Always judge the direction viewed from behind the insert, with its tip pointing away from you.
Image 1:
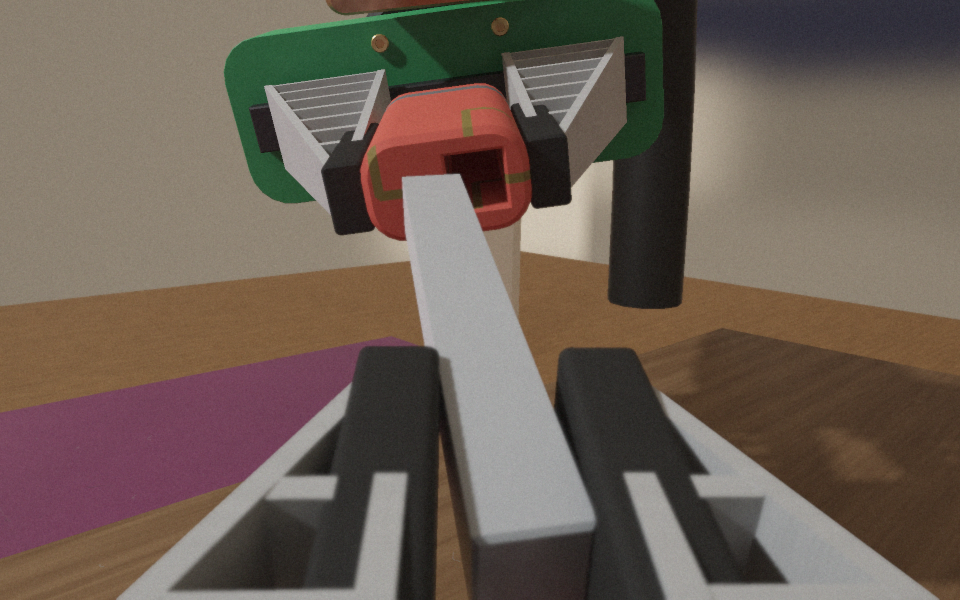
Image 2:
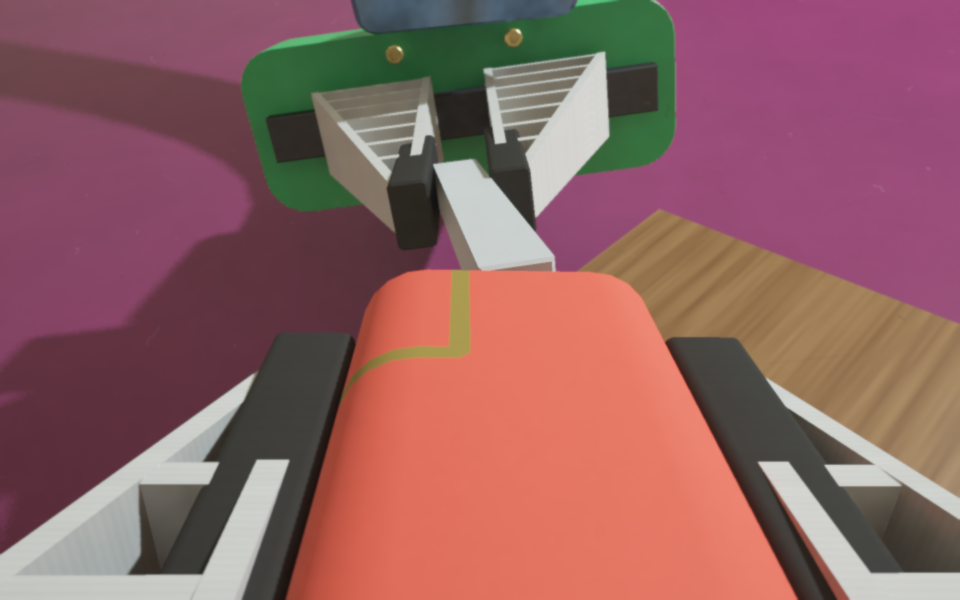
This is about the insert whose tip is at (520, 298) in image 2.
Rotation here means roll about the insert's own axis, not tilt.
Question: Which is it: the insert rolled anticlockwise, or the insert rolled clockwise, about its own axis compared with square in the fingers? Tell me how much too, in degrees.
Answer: anticlockwise, 2 degrees
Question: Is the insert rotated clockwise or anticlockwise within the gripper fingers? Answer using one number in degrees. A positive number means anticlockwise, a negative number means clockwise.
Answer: 2
